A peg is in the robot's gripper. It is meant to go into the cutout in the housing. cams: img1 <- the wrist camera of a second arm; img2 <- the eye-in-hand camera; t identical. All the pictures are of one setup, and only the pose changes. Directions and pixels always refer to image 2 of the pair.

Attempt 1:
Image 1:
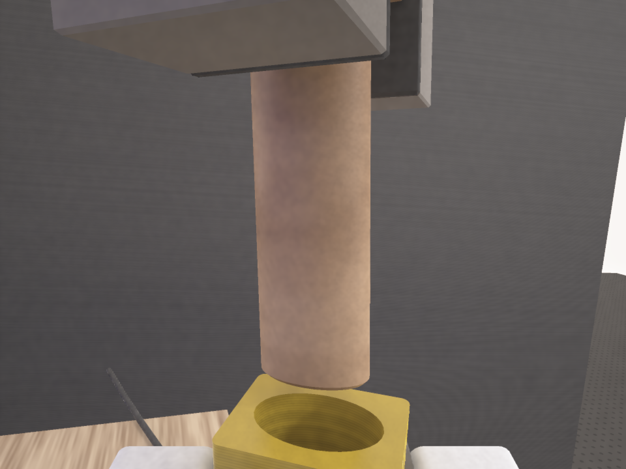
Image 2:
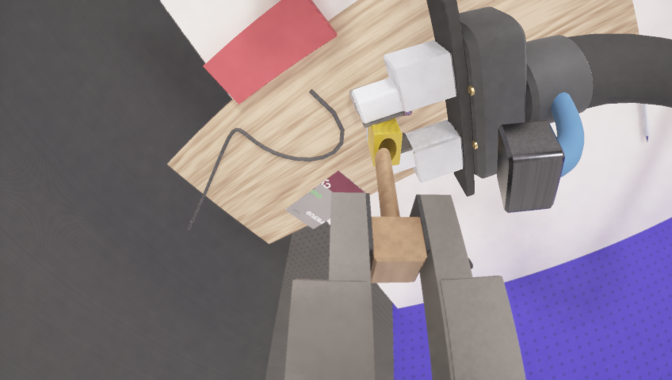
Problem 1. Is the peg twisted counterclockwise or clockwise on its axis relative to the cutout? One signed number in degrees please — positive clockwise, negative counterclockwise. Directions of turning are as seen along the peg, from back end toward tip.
4

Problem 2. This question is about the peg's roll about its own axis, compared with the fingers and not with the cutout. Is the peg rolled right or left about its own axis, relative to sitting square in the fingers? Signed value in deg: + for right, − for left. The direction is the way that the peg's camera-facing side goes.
0

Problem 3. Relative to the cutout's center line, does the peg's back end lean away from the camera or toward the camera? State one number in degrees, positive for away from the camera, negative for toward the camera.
2

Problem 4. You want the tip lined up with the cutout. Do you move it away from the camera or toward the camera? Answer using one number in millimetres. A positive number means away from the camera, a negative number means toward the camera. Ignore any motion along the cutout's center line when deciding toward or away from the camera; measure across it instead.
-0.4
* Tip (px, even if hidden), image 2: (382, 157)
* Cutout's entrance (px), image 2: (387, 150)

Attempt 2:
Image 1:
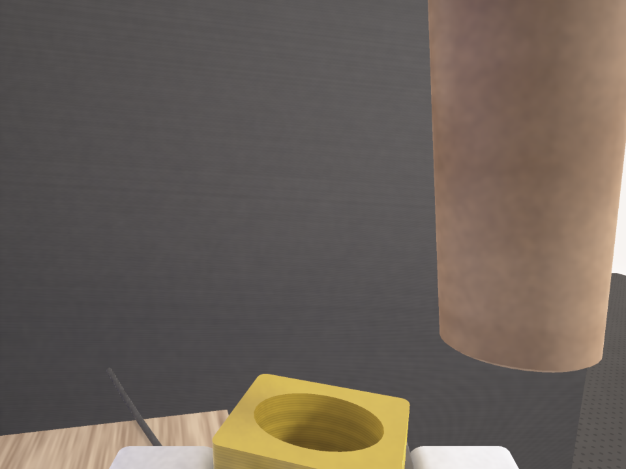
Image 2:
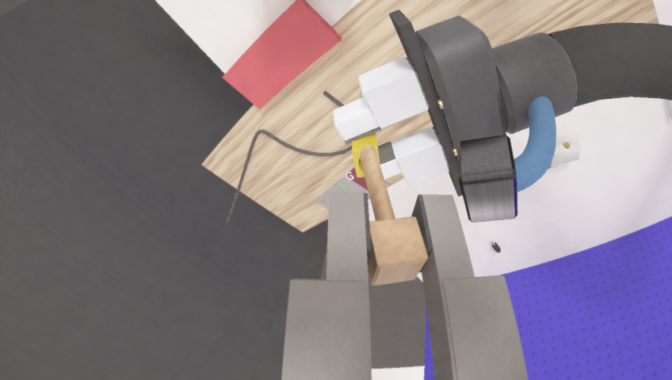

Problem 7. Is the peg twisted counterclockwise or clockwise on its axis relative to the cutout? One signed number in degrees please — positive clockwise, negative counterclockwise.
12

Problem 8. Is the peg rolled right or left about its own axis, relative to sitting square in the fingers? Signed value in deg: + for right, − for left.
0

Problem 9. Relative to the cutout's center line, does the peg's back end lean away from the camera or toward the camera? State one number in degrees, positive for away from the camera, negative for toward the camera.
6

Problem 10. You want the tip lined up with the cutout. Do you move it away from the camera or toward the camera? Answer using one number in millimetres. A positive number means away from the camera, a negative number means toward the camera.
18.4
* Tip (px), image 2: (367, 153)
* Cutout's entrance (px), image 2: (367, 163)

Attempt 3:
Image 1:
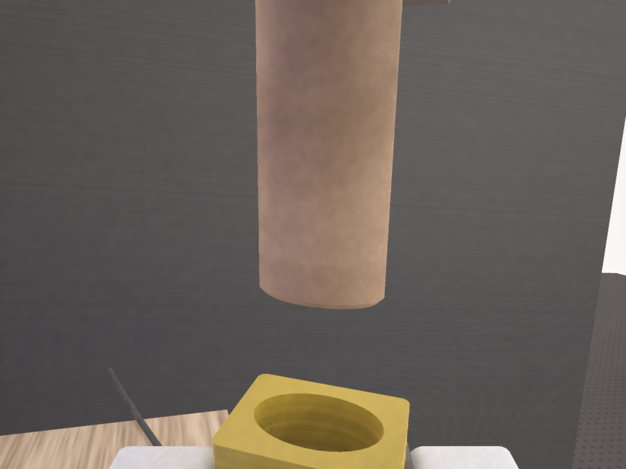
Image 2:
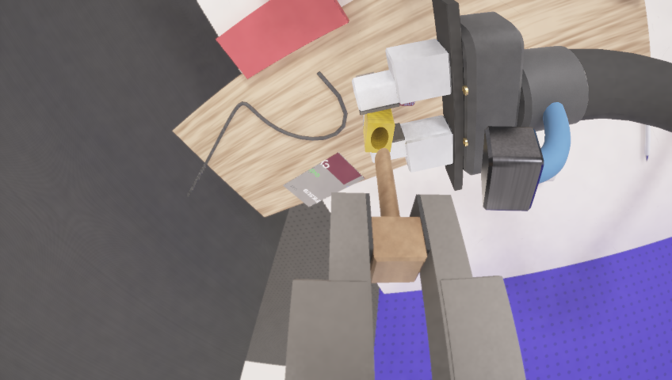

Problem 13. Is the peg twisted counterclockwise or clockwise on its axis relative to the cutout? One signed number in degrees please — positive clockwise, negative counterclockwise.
0

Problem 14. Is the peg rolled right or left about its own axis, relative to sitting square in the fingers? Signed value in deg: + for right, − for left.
0

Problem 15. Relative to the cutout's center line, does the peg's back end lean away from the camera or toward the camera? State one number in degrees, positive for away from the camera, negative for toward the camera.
0

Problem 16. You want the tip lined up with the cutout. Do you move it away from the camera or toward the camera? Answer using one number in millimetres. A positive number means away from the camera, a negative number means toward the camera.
0.0
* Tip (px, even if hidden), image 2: (382, 157)
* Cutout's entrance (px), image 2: (379, 138)

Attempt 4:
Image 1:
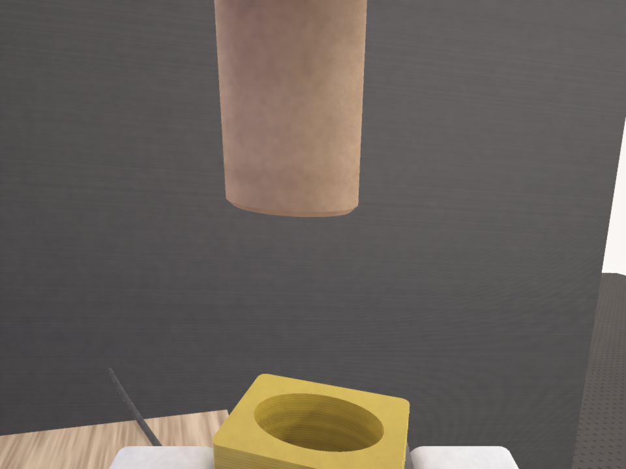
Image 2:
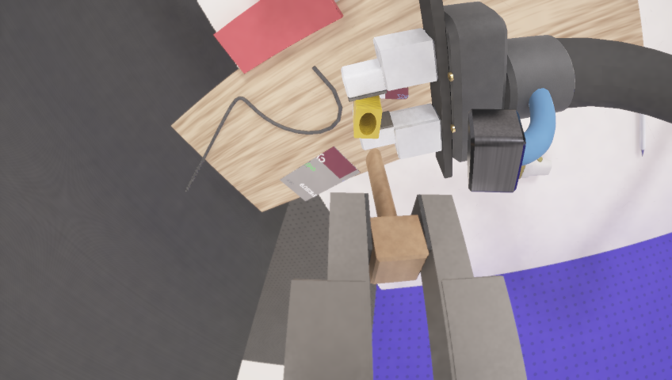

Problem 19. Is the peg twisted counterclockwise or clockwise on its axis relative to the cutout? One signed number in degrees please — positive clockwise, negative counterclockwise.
0

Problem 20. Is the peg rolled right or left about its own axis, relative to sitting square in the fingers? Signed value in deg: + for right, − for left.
0

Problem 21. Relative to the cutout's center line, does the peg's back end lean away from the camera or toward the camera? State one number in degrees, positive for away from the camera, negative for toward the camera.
0

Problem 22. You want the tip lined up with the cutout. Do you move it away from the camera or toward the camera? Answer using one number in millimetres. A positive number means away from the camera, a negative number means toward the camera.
-2.9
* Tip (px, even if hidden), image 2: (373, 158)
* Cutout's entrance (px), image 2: (367, 124)
